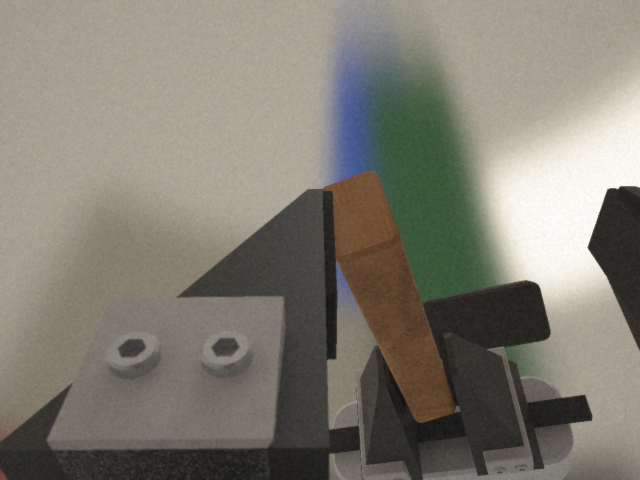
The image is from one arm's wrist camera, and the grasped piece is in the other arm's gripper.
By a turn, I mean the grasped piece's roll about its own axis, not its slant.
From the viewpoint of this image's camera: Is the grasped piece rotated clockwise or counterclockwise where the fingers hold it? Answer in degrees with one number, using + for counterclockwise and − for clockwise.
9

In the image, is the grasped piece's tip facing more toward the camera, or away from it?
toward
